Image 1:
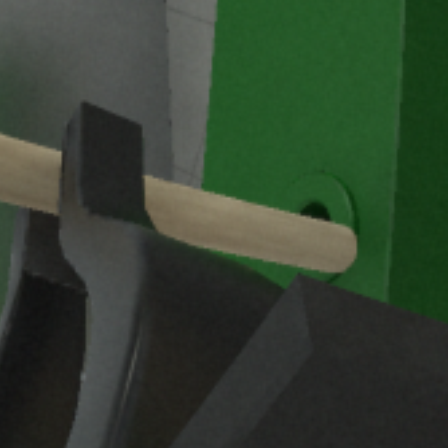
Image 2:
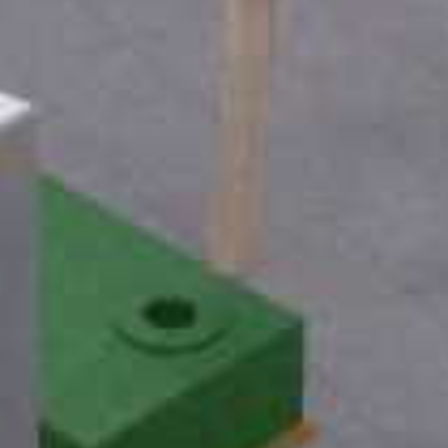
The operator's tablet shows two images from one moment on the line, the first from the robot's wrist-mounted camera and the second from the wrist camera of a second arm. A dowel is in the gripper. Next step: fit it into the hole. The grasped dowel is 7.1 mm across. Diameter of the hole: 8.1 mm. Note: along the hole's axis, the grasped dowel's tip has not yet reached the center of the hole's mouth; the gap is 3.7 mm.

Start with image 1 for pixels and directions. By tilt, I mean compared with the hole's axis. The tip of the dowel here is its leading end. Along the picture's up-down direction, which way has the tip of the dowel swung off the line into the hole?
Downward
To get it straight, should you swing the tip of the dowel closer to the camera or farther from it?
closer
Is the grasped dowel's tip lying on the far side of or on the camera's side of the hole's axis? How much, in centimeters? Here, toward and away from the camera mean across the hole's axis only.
camera's side, 1.03 cm
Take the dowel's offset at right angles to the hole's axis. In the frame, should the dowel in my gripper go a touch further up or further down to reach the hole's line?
up
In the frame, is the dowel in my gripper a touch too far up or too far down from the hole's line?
down
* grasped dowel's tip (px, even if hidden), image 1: (339, 249)
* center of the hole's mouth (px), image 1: (310, 228)
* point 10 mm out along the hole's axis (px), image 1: (260, 225)
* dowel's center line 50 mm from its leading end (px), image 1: (101, 194)
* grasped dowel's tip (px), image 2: (232, 271)
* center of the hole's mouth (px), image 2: (171, 311)
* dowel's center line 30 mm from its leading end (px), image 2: (246, 83)
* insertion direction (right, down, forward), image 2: [0.00, 0.83, 0.56]
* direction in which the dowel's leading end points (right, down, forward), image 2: [-0.06, 0.93, 0.37]
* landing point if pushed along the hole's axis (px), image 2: (231, 291)
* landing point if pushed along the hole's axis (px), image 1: (357, 250)
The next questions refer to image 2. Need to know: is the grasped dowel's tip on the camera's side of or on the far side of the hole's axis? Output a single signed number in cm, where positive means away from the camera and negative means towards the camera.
0.53
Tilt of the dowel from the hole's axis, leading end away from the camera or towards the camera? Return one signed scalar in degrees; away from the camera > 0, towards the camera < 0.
-12
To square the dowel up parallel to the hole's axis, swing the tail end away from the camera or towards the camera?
towards
